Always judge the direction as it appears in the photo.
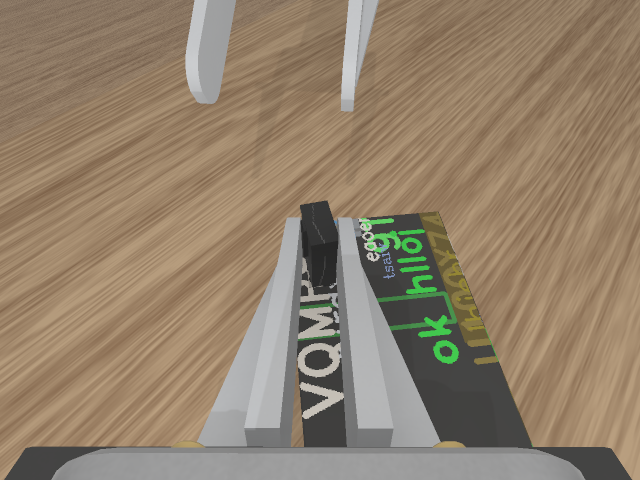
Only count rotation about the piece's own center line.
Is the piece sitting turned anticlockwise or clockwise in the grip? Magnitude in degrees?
13 degrees anticlockwise
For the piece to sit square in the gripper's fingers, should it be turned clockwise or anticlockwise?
Clockwise
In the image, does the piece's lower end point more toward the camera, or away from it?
Away
